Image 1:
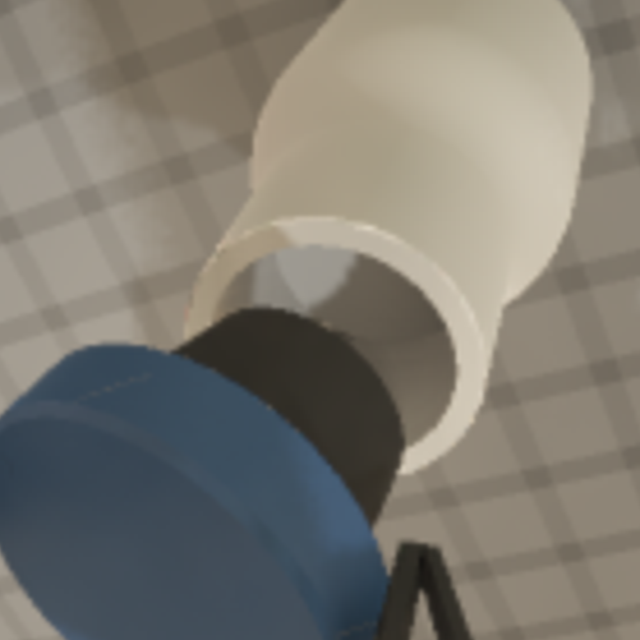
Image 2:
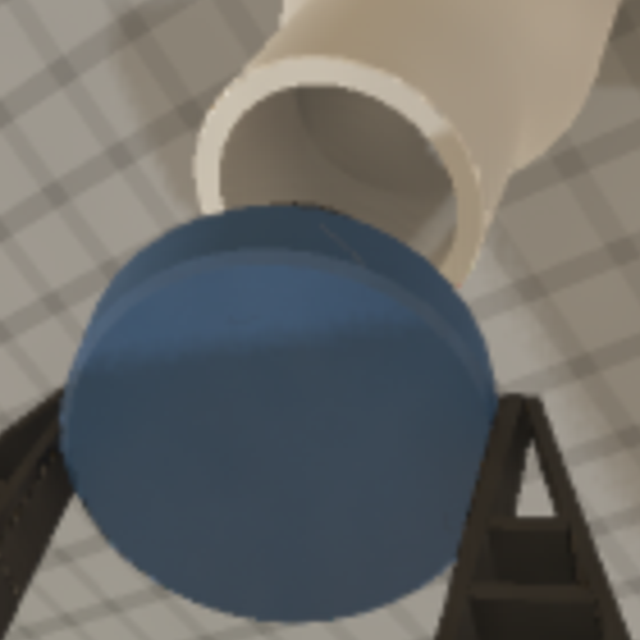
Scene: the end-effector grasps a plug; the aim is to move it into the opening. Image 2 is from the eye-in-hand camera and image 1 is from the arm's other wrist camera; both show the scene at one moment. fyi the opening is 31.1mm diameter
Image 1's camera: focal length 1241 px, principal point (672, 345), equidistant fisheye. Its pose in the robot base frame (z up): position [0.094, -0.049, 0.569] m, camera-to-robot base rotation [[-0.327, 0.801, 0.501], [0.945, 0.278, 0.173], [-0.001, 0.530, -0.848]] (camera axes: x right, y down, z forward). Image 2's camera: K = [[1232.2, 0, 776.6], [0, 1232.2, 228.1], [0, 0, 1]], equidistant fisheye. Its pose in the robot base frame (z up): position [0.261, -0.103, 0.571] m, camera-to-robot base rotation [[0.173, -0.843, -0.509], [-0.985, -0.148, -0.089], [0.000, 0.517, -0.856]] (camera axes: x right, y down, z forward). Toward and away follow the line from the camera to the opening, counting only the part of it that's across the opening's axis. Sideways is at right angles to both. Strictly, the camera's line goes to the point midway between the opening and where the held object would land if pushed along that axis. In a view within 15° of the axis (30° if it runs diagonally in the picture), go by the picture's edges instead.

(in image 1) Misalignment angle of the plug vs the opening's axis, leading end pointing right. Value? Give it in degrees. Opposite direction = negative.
14
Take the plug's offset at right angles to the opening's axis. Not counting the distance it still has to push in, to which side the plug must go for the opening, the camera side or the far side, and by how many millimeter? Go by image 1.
To the far side, 4.2 mm.
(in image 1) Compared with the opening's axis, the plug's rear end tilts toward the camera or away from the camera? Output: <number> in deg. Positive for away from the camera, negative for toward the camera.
10
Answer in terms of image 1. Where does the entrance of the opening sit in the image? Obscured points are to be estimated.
(331, 359)
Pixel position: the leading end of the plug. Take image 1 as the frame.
(299, 408)
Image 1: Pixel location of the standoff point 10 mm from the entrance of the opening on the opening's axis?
(311, 406)
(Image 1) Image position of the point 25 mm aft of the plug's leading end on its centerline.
(171, 560)
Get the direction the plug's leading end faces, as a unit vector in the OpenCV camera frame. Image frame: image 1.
[0.29, -0.54, 0.79]
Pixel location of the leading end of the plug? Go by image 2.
(297, 307)
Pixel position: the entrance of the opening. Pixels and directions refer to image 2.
(334, 200)
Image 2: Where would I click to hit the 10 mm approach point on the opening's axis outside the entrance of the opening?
(309, 244)
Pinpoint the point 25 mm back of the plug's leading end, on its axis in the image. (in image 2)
(282, 432)
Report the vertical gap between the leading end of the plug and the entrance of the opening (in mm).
16.3 mm
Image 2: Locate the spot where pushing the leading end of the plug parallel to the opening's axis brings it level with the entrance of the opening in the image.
(338, 231)
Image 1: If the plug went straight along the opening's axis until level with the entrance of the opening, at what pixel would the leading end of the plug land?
(333, 329)
